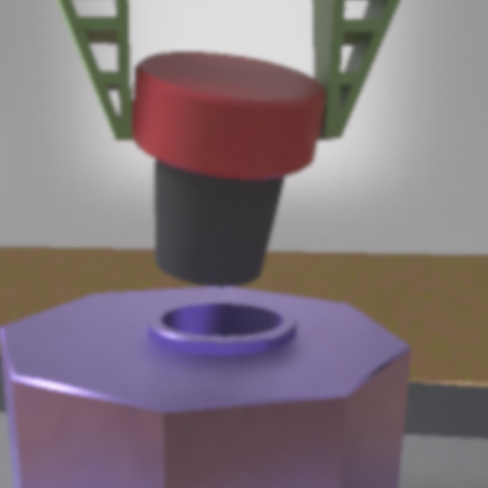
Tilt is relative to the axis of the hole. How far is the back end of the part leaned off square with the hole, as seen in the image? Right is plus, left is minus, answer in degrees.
6°
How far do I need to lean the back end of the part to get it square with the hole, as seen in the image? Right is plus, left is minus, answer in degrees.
-6°
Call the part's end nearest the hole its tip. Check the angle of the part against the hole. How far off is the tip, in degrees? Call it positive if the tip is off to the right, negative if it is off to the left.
-6°
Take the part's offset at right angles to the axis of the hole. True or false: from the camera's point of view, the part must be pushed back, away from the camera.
True
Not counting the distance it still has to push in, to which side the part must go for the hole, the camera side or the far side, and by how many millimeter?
To the far side, 3.2 mm.
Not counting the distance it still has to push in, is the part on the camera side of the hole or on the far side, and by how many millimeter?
On the camera side, 3.2 mm.
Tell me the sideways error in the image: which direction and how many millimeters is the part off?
Left, 3.2 mm
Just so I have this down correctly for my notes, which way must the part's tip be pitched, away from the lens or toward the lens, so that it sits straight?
Toward
